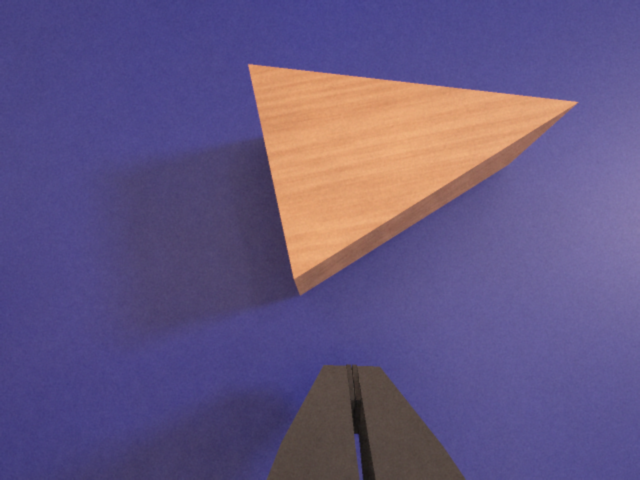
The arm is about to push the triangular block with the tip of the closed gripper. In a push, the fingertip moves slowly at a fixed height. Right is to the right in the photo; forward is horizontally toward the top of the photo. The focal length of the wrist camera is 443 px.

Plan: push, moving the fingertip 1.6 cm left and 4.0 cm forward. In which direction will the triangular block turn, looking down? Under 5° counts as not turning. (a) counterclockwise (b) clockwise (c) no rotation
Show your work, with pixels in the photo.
The push goes from [350, 380] to [294, 238].
In the photo, it goes mostly up.
The center of mass is at [366, 174].
The push's line passes left of the center of mass.
Pushing up, left of the center of mass, turns it clockwise.
Answer: b
